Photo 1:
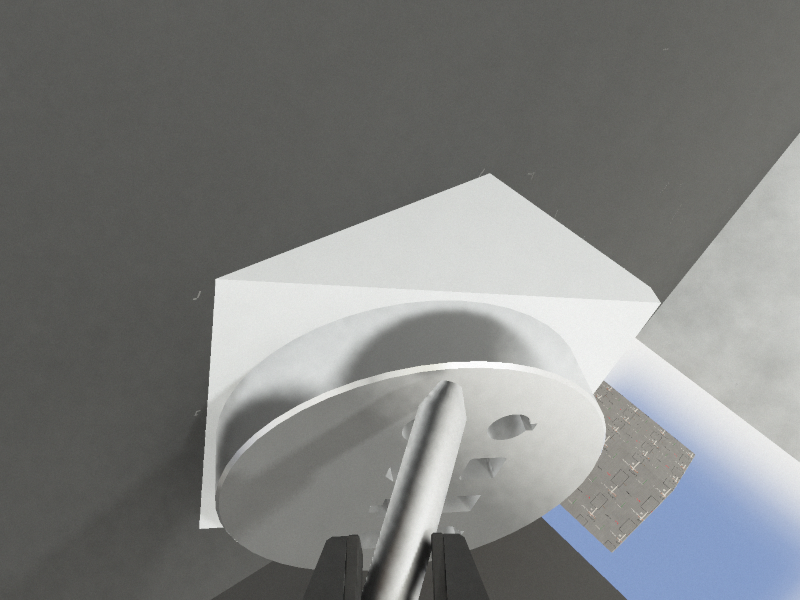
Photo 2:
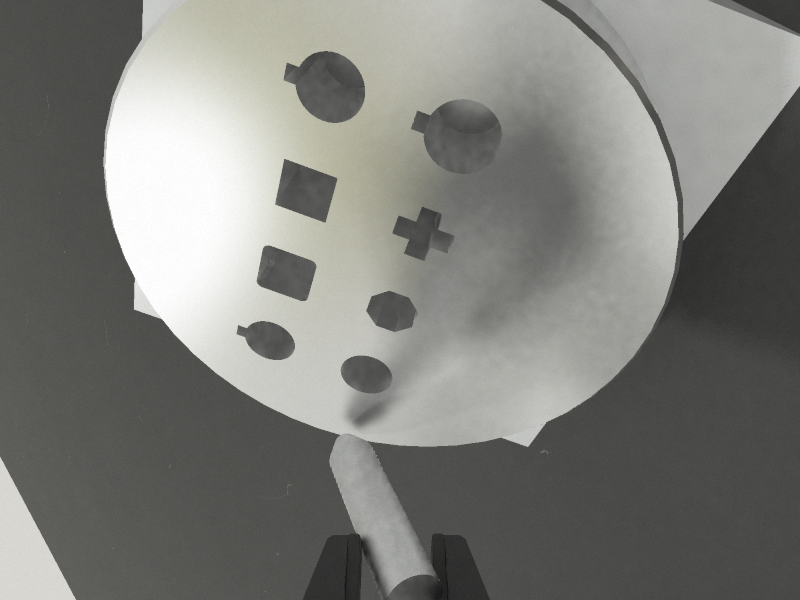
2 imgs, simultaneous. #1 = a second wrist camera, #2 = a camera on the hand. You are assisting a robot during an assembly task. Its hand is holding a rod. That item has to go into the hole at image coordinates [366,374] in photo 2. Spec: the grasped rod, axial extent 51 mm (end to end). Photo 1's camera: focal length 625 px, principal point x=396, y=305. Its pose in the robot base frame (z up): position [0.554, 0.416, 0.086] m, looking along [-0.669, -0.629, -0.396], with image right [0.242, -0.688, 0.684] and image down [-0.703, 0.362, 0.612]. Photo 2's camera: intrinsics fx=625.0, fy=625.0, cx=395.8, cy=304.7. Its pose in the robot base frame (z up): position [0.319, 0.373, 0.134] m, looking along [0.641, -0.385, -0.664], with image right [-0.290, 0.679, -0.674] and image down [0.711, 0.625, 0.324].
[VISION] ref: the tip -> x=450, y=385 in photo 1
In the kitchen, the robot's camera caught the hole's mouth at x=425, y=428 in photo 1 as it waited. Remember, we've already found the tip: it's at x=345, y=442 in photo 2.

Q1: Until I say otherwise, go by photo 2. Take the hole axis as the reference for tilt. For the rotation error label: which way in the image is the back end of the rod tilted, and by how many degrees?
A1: Right, 23°
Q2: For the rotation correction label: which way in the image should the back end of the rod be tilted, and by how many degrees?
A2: Left, 23°
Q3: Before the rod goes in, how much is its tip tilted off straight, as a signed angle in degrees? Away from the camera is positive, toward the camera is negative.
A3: +24°
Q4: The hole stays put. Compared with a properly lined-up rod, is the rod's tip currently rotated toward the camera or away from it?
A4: The tip is rotated 24° away from the camera.
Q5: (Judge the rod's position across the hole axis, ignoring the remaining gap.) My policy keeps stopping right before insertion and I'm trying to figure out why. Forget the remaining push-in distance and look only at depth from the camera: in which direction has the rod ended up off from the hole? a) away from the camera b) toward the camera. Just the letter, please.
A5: a
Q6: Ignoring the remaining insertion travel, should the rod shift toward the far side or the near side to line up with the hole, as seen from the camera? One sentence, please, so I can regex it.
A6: It should shift toward the near side.
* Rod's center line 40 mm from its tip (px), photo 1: x=398, y=567
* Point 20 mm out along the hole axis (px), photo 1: x=443, y=501
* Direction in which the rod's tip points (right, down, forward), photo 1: [0.30, -0.86, 0.41]
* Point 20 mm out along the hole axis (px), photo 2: x=345, y=442
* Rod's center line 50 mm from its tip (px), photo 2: x=412, y=593
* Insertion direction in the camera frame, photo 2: [0.18, -0.62, 0.77]
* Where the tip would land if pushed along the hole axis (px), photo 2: x=348, y=432
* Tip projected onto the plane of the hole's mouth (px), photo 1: x=446, y=373
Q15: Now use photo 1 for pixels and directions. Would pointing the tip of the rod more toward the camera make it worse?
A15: Yes
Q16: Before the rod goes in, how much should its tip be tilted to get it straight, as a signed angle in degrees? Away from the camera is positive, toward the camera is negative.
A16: +14°
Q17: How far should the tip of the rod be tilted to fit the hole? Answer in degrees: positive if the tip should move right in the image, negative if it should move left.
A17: -30°
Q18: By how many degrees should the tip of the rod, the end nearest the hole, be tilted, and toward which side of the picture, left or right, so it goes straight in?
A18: 30° to the left
